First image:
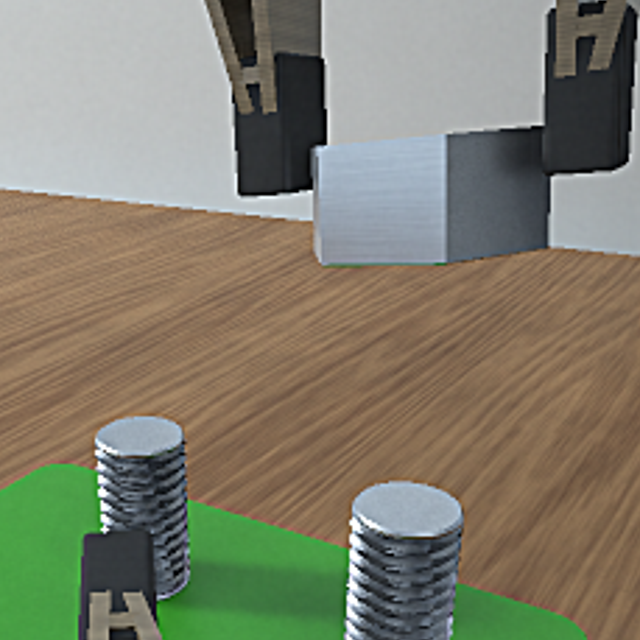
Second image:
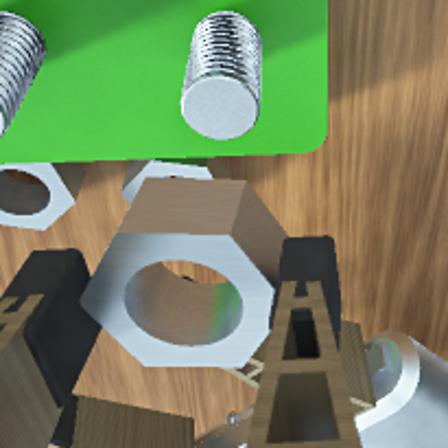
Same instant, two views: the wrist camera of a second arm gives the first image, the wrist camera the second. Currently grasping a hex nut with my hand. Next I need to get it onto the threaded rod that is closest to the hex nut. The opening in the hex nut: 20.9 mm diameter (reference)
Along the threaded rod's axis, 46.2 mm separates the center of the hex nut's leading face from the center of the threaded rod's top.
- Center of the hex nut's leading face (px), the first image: (422, 252)
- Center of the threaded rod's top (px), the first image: (408, 506)
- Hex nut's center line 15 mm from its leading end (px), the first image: (422, 151)
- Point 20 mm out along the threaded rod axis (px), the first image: (416, 403)
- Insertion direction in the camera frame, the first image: [0.05, 0.90, 0.43]
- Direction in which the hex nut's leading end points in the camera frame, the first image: [0.09, 0.95, 0.29]
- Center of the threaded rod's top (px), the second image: (220, 110)
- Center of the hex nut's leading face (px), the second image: (204, 244)
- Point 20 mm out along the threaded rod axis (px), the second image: (215, 158)
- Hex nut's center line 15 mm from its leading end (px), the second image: (186, 297)
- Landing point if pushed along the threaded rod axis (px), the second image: (218, 115)
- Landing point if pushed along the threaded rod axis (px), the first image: (401, 509)

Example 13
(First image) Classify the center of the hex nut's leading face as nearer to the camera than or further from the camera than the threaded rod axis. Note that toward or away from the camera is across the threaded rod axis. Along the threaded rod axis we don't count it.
Nearer

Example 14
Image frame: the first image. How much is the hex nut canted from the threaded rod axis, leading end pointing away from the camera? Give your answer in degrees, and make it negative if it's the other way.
-8

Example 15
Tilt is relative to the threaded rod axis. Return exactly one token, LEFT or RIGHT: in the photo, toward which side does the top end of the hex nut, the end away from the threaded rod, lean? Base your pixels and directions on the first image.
LEFT

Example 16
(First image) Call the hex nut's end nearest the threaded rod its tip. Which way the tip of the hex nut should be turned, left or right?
It should be turned to the left.

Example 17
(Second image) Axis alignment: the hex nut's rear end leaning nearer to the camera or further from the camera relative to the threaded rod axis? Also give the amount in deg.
Nearer, 4 degrees

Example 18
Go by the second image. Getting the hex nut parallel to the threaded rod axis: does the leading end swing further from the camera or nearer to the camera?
Nearer
